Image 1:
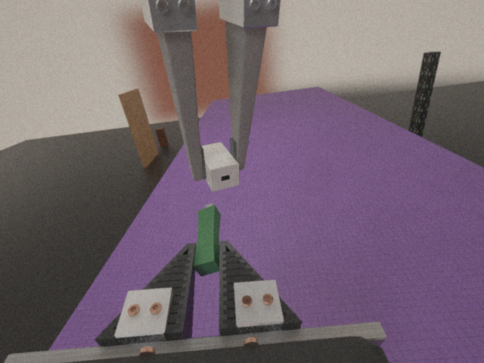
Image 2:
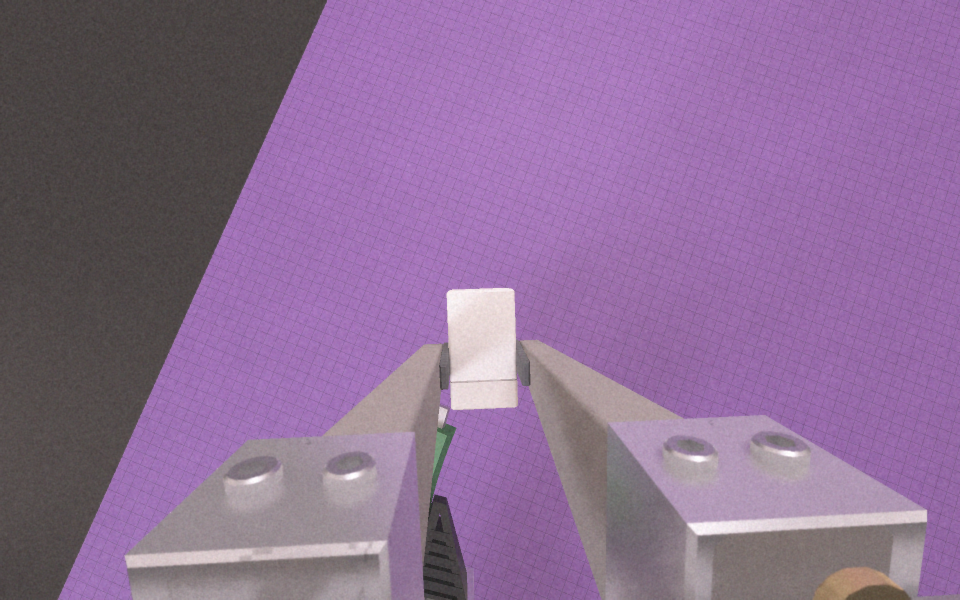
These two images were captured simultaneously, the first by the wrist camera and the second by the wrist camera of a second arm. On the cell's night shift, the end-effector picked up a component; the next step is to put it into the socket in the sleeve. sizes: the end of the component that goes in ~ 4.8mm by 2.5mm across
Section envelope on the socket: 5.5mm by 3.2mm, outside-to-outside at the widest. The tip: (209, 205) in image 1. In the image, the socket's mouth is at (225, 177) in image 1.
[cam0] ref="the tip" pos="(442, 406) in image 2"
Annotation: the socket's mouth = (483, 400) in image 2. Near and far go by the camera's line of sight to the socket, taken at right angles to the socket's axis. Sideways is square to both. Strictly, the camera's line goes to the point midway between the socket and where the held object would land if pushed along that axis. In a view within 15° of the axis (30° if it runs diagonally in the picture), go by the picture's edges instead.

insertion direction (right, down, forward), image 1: [-0.39, -0.52, 0.76]
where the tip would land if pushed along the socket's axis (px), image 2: (442, 390)
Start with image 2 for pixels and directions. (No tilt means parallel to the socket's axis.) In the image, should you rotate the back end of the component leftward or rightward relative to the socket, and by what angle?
Rightward, 19°
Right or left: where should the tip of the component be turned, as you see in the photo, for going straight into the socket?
left
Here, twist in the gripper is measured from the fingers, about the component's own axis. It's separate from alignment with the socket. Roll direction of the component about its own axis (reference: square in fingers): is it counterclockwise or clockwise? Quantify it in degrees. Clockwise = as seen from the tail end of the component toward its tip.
Hard to tell from this view: somewhere between 0° and 33° counterclockwise. A closer look or another angle would help.
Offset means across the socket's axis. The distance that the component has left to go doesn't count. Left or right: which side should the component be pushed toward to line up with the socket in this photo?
right
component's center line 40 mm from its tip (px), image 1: (207, 259)
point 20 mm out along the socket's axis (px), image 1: (237, 195)
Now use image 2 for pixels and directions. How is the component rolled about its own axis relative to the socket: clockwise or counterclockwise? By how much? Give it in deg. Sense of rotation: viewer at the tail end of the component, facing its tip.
Unclear from this view: somewhere between 7° counterclockwise and 40° counterclockwise. A closer look or another angle would help.
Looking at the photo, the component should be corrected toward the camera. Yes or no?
Yes
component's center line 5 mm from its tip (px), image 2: (438, 420)
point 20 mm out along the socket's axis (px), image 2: (485, 464)
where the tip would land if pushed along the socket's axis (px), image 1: (207, 200)
